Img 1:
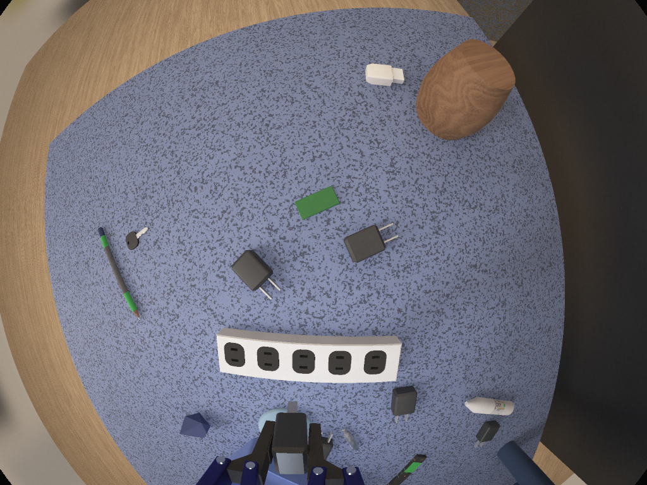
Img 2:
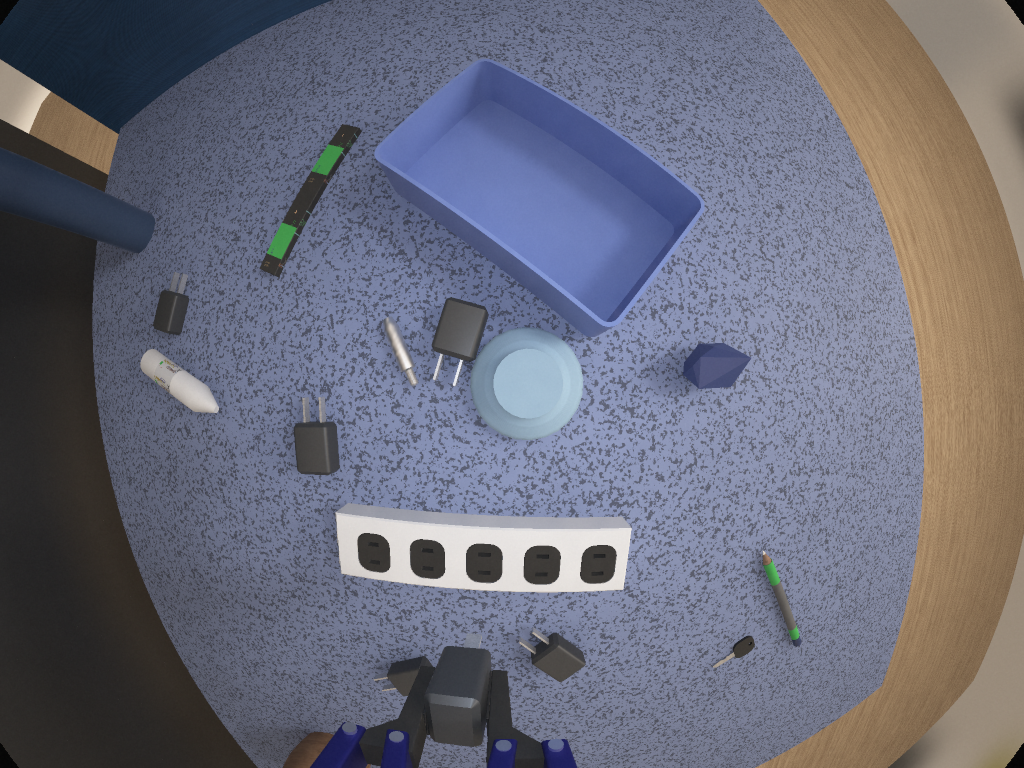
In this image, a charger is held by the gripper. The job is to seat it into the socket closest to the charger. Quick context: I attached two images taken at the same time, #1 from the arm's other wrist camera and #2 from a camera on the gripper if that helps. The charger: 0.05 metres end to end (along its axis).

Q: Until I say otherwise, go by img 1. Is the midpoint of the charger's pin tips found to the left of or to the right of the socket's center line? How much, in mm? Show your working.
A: Tip at (293, 408), socket at (303, 361)
Gap along the axis ≈ 78.8 mm
Pushed straight in, it lands at (302, 359)
Its miss has a component of 1.7 px left
Scale that way ≈ 1.03 px/mm
Offset = 1.7 / 1.03 = 1.7 mm
So: 1.7 mm left
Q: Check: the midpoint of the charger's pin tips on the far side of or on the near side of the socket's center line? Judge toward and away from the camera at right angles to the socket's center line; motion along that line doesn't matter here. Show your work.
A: Img 1: tip at (293, 408), socket at (303, 361)
Img 2: tip at (475, 646), socket at (484, 563)
Let g be the gap along the axis, d the offset away from img 1's camera, and s the offset to the right in img 1
s ≈ -1.7 mm
In img 1 it looks 34.9 mm out along the axis: 0.47 g + 0.88 d + 0.01 s = 34.9
In img 2 it looks 38.0 mm out along the axis: 0.45 g - 0.89 d - 0.02 s = 38.0
Solving: g = 79.2 mm, d = -2.6 mm
So: near side
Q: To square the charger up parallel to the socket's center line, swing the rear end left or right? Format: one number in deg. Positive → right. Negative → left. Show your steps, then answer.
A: Tip at (293, 408)
50 mm back along its center line: (290, 463)
If it were straight, that would be at (283, 461)
The difference has a component of 7.3 px right
At about 1.93 px/mm, that's 7.3 / 1.93 = 3.8 mm
Its rear end leans asin(3.8 / 50) = 4° that way, so its tip points left
So: -4
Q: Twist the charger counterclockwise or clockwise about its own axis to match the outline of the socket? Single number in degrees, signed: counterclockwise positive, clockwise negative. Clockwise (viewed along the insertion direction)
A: -2
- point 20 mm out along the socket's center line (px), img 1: (301, 371)
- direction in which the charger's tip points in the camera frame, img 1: [-0.07, -0.04, 1.00]
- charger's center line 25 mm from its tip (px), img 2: (465, 681)
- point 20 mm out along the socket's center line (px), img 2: (481, 579)
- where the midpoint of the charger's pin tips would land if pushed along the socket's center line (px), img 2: (486, 568)
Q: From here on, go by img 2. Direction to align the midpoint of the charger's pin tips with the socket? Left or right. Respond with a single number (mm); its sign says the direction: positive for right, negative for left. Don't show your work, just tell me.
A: -1.6
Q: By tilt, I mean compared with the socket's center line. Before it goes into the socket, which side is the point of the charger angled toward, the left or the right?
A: It's angled toward the right.
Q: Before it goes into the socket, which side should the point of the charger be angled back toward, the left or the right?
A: It should be angled back toward the left.
